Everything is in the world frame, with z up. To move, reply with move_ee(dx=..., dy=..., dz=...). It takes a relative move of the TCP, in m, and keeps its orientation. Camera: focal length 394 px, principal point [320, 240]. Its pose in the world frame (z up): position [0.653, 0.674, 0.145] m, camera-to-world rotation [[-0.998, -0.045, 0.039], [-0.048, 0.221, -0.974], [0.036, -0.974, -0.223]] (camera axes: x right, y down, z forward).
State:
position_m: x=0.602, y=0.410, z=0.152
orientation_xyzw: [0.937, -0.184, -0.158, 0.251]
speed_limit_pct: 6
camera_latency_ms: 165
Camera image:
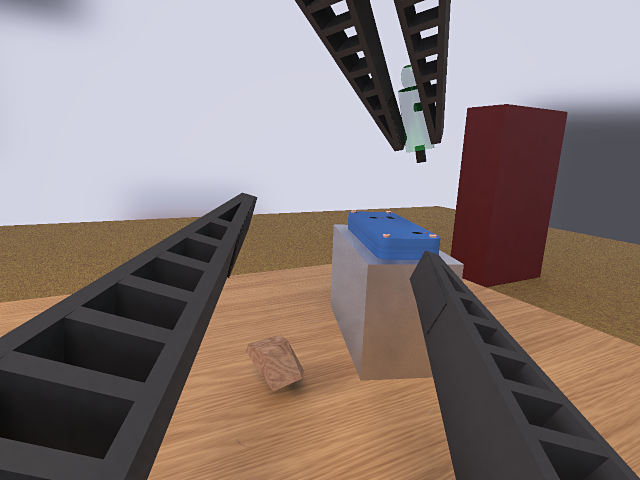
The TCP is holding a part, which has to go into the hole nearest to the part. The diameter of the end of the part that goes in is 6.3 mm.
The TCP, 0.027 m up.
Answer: move_ee(dx=0.000, dy=0.000, dz=0.027)

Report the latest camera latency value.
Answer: 165 ms
